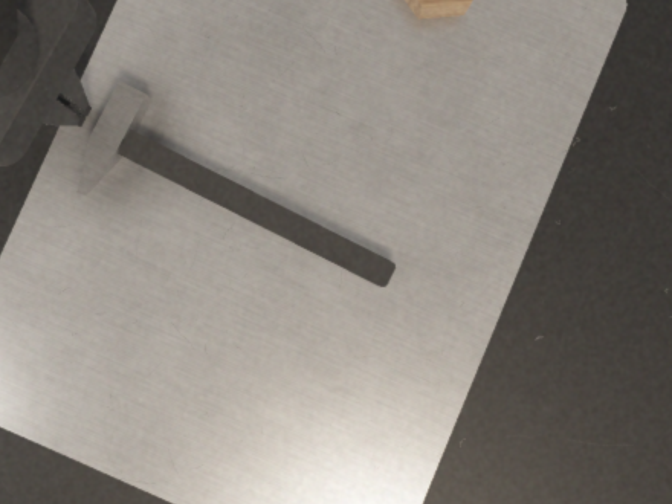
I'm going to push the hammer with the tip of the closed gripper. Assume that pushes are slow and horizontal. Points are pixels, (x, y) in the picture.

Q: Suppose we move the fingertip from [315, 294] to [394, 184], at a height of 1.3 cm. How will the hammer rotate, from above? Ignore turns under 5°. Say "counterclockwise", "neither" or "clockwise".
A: counterclockwise
